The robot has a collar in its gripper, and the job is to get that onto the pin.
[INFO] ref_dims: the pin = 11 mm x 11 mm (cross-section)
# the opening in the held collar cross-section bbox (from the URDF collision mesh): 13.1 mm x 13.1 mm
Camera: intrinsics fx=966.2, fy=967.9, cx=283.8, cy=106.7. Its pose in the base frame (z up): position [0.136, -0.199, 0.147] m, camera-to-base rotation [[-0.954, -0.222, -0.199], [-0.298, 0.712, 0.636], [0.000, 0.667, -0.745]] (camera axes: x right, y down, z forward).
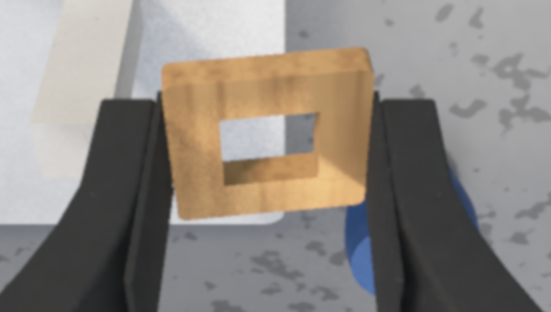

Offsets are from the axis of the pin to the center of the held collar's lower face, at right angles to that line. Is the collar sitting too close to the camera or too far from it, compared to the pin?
Too close
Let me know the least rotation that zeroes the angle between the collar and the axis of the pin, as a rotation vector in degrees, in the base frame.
[2, 8, 0]
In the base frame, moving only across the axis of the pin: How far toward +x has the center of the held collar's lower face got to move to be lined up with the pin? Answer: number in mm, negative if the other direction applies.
24.4
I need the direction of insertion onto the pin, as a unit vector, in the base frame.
[0.00, 0.00, -1.00]
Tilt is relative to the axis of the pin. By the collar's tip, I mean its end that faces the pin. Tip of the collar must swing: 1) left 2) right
2
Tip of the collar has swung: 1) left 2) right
1
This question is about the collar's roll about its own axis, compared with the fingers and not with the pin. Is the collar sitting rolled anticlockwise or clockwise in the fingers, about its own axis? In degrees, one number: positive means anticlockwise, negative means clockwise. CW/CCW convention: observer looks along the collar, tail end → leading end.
0.2
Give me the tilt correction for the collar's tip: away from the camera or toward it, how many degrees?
Away from the camera, 2.6°
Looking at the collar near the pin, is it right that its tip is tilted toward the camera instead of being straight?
Yes
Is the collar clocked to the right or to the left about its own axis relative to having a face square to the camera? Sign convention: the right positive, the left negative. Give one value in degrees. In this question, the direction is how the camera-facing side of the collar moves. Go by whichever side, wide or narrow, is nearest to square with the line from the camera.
4.9
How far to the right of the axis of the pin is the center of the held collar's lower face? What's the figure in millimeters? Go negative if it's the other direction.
26.2
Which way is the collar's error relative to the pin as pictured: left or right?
Right
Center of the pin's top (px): (74, 151)
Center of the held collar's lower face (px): (266, 125)
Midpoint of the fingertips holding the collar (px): (268, 142)
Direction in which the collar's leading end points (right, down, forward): [-0.12, -0.71, 0.69]
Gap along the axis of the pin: 2.5 mm
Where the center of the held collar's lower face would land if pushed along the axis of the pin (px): (267, 112)
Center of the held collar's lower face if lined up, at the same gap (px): (71, 163)
